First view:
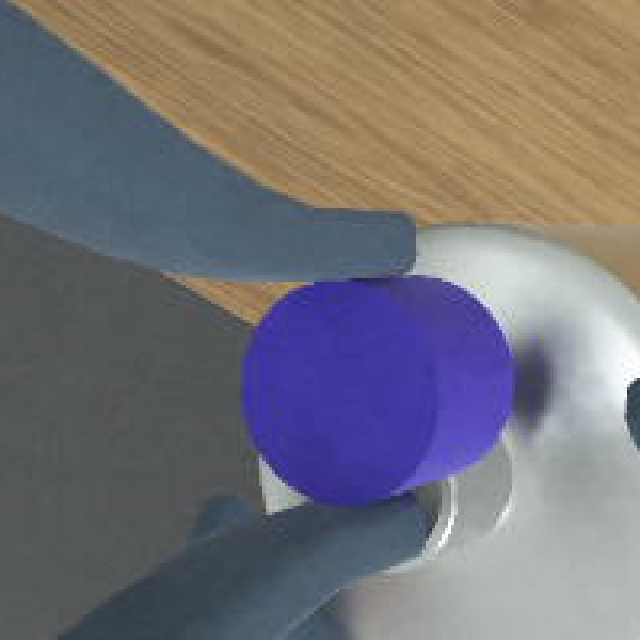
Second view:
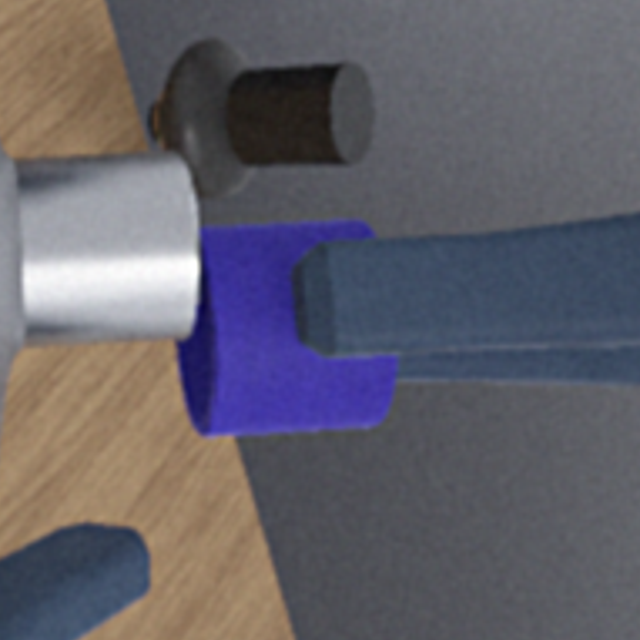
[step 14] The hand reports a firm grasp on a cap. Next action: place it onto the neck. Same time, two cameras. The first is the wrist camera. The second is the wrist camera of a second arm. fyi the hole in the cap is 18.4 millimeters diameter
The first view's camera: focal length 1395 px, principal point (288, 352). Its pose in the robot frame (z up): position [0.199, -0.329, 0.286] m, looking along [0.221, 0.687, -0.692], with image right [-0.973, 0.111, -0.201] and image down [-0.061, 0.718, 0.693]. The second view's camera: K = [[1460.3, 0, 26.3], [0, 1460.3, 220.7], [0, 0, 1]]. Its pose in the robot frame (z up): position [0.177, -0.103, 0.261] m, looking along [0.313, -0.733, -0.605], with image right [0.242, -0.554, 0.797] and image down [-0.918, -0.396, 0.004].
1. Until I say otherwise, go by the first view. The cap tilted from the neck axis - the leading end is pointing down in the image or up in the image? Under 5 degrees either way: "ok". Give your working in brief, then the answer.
Leading end at (419, 377)
10 mm back along its center line: (374, 386)
If it were straight, that would be at (374, 386)
The difference has a component of 0.0 px down in the image
At about 10.19 px/mm, that's 0.0 / 10.19 = 0.0 mm
Its back end leans asin(0.0 / 10) = 0° that way
=> ok
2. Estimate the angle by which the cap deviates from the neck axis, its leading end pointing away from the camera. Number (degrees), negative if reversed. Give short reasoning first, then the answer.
If it were straight, the cap would be seen about 27° from end-on
It's seen about 27° from end-on
Its back end leans 27 - 27 = 0°
=> 0
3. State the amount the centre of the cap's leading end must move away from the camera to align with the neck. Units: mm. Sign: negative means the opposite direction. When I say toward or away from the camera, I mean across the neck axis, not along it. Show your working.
The first view: leading end at (419, 377), neck at (380, 492)
The second view: leading end at (192, 332), neck at (180, 244)
Let g be the gap along the axis, d the offset away from the first view's camera, and s the offset downward in the first view
s ≈ -10.8 mm
In the first view it looks -7.6 mm out along the axis: 0.49 g + 0.87 d + 0.06 s = -7.6
In the second view it looks 0.7 mm out along the axis: 0.98 g + 0.01 d + 0.19 s = 0.7
Solving: g = 2.9 mm, d = -9.6 mm
=> 9.6
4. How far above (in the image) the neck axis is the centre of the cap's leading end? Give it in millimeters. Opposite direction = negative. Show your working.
Leading end at (419, 377), neck at (380, 492)
Gap along the axis ≈ 2.9 mm
Pushed straight on, it lands at (431, 375)
Its miss has a component of 100.5 px up in the image
Scale that way ≈ 9.33 px/mm
Offset = 100.5 / 9.33 = 10.8 mm
=> 10.8
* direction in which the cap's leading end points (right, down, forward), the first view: [0.52, -0.07, 0.85]
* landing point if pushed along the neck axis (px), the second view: (164, 333)
